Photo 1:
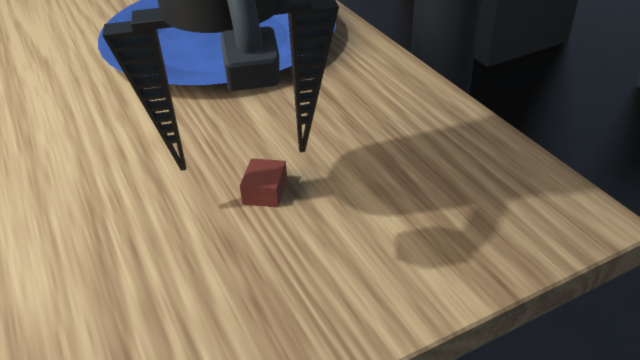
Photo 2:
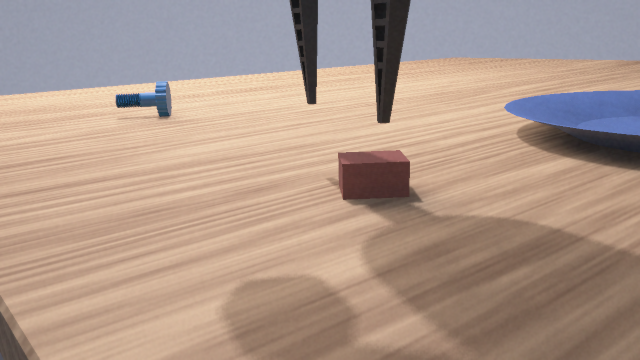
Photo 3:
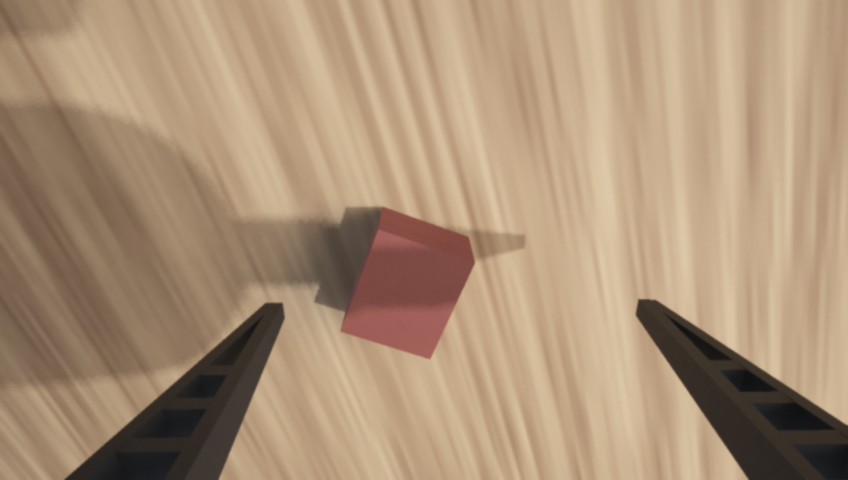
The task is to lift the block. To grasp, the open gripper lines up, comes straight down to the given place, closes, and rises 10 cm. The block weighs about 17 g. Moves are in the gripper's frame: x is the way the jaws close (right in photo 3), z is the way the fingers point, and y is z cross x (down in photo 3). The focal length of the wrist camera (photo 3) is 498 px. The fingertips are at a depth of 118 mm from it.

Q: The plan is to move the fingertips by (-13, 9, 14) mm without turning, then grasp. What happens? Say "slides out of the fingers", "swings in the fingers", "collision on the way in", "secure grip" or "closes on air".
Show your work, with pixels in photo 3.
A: Open fingertips: (252, 311) and (562, 309)
Their height above the table: 28 mm
Way in: clear.
Between the pads: nothing. They close 9 mm short of it.
Answer: closes on air
